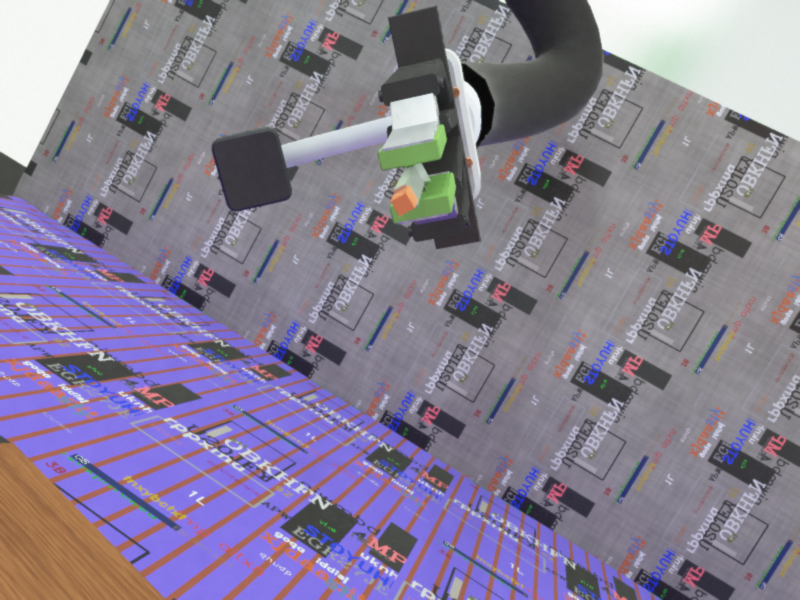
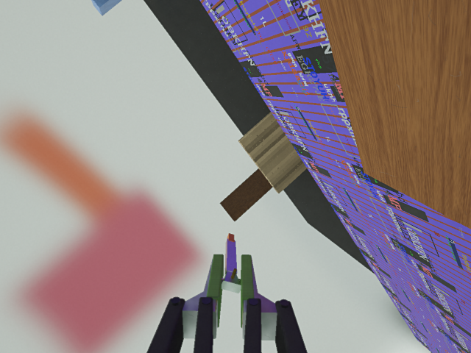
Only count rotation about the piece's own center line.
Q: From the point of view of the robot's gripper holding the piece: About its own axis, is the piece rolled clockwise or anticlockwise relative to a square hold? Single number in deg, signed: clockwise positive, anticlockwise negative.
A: +17
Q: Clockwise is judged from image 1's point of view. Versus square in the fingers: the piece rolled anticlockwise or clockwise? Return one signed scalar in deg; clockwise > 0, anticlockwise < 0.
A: -17
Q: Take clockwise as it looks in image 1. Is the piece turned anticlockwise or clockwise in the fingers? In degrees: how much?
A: 17° anticlockwise
